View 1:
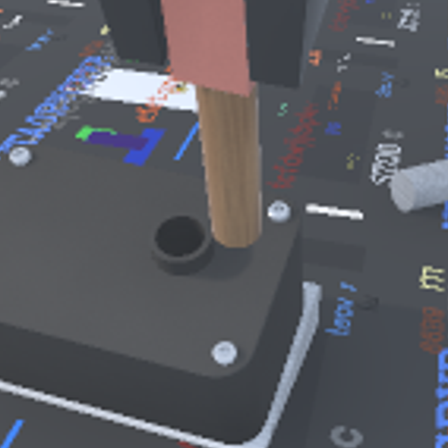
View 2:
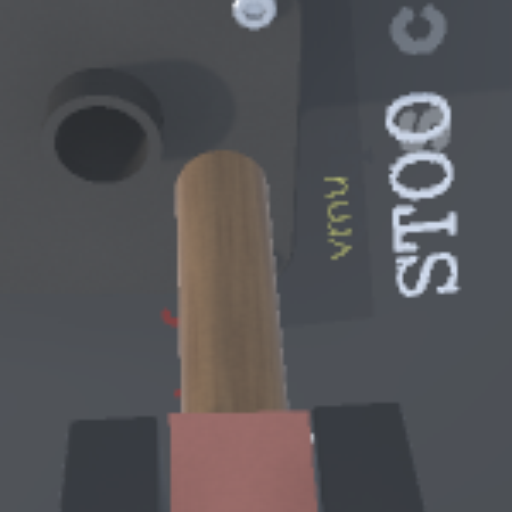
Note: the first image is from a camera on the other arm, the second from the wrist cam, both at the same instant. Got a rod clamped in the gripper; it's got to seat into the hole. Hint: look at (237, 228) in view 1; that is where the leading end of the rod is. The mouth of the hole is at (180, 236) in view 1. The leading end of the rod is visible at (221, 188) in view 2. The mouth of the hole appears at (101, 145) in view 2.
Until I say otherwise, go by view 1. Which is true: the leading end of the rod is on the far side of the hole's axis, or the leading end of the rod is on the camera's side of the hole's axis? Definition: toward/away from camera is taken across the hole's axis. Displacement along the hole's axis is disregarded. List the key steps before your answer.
View 1: tip at (237, 228), hole at (180, 236)
View 2: tip at (221, 188), hole at (101, 145)
Let g be the gap along the axis, d the offset away from view 1's camera, and s the offset to the right in view 1
s ≈ 11.8 mm
In view 1 it looks -1.1 mm out along the axis: 0.61 g + 0.79 d - 0.05 s = -1.1
In view 2 it looks 3.3 mm out along the axis: 0.6 g - 0.65 d - 0.47 s = 3.3
Solving: g = 7.6 mm, d = -6.6 mm
So: camera's side
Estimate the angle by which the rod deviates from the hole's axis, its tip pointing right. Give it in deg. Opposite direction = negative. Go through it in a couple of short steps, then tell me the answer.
Tip at (237, 228)
50 mm back along its center line: (220, 16)
If it were straight, that would be at (206, 22)
The difference has a component of 15.6 px right
At about 6.87 px/mm, that's 15.6 / 6.87 = 2.3 mm
Its tail end leans asin(2.3 / 50) = 3° that way, so its tip points left
So: -3
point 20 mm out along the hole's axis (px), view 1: (164, 174)
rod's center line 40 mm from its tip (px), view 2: (237, 448)
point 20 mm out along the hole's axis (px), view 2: (92, 262)
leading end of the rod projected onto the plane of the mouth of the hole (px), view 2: (221, 146)
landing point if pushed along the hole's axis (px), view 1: (240, 249)
